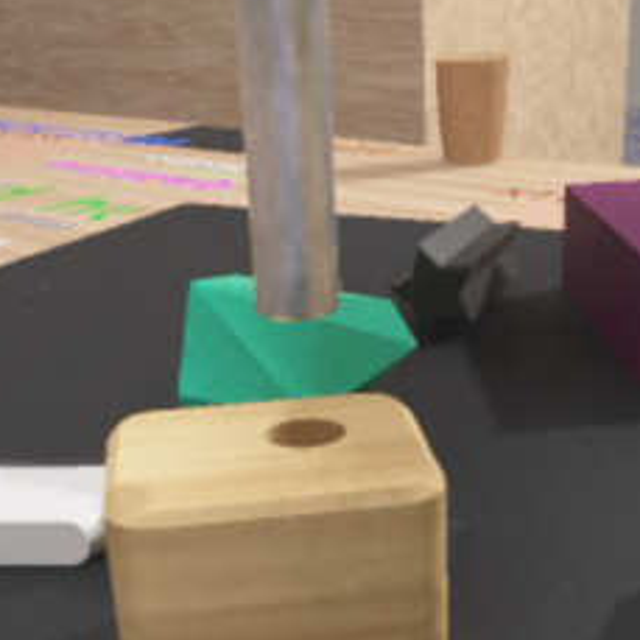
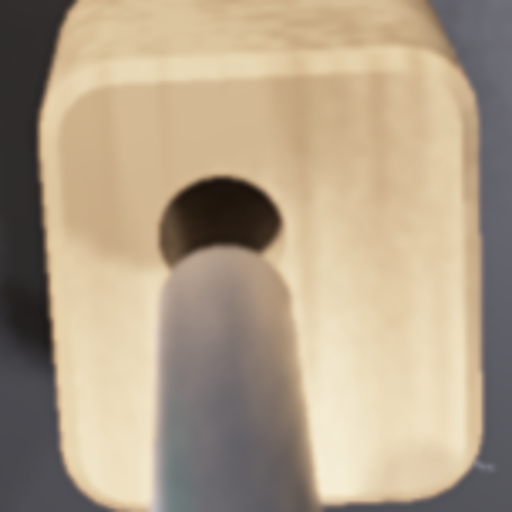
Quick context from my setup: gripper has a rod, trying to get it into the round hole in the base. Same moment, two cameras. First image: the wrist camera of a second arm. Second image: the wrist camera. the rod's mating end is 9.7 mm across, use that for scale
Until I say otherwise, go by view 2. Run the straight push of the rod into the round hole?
Yes. It's lined up and straight, so push it straight in.
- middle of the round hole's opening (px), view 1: (305, 433)
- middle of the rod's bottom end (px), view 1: (298, 310)
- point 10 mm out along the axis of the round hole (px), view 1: (300, 353)
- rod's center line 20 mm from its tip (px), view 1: (288, 130)
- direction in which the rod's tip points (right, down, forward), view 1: [0.05, 0.90, 0.44]
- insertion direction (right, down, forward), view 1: [0.05, 0.90, 0.43]
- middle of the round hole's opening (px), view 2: (221, 236)
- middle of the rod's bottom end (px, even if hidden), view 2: (224, 309)
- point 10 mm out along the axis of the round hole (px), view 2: (223, 283)
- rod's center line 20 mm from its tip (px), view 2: (231, 430)
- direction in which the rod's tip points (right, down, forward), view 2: [-0.01, -0.28, 0.96]
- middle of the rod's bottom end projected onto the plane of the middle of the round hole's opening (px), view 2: (221, 235)
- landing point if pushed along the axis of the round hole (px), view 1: (305, 433)
